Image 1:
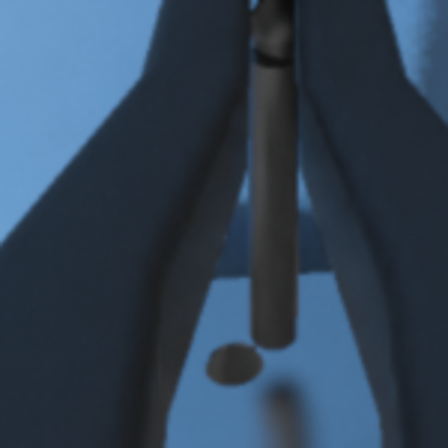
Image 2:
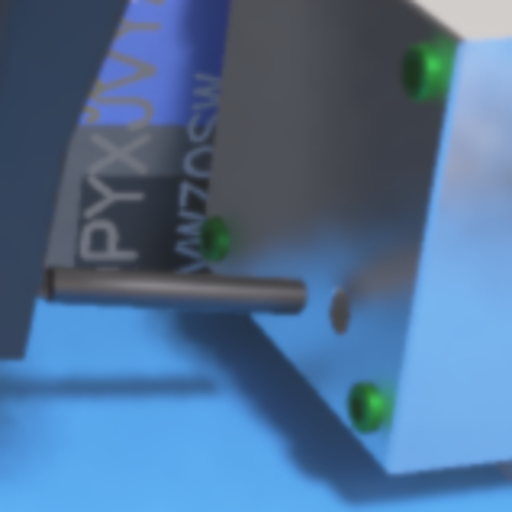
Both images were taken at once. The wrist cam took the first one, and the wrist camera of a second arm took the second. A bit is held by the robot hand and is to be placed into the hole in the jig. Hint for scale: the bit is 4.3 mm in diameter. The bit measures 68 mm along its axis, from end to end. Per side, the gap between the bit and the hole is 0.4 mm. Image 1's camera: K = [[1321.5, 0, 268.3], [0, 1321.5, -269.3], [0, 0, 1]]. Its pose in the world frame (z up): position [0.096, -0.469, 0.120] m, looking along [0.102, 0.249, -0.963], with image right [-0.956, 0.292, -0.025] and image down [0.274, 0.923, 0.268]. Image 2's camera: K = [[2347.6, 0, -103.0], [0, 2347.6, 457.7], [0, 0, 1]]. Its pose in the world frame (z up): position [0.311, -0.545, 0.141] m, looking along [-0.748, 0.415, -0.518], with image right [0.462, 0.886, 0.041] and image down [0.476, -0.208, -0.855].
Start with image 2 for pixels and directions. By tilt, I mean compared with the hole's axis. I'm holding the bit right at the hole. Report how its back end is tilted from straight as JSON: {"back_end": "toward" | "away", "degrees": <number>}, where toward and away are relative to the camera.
{"back_end": "away", "degrees": 2}
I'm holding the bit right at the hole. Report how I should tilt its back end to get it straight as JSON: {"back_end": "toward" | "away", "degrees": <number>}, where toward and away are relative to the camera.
{"back_end": "toward", "degrees": 2}
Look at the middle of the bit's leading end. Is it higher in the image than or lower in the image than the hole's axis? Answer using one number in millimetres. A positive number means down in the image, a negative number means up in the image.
-2.0
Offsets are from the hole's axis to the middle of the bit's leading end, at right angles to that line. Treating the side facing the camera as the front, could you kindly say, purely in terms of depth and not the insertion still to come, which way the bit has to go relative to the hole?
Toward the front
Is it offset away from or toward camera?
Away
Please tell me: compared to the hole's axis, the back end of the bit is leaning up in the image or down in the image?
up
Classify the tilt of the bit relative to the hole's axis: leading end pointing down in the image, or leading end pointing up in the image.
down
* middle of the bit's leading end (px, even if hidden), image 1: (273, 335)
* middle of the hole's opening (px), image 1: (234, 363)
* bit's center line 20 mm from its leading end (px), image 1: (273, 154)
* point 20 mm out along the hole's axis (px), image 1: (210, 170)
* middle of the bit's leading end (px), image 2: (301, 297)
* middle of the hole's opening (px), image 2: (339, 311)
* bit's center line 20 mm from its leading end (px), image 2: (135, 289)
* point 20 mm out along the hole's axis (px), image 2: (174, 328)
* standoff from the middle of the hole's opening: 2.9 mm
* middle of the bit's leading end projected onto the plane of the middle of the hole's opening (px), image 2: (324, 294)
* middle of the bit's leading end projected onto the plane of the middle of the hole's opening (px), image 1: (276, 362)
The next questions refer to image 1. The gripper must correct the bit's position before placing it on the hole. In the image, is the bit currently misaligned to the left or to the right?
To the right
